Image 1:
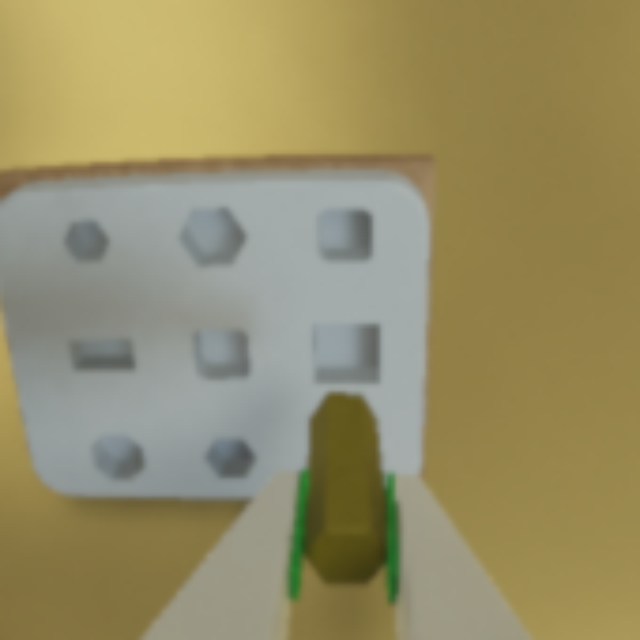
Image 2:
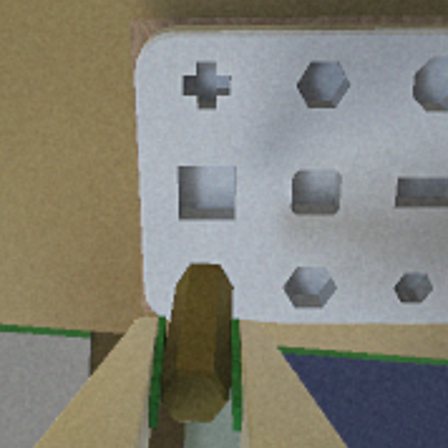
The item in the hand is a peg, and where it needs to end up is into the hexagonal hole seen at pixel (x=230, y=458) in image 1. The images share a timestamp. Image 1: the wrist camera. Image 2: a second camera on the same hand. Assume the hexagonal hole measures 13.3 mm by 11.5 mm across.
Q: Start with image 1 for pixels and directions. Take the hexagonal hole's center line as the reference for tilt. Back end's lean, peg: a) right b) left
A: a

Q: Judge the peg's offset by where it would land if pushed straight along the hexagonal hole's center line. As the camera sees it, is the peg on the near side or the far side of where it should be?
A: the near side

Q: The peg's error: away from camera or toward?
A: Toward the camera.

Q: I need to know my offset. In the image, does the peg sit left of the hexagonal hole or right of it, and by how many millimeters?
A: Right of it, 22 mm

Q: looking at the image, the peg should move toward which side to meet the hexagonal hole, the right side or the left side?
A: the left side

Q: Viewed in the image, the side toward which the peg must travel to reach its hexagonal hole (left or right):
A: Left
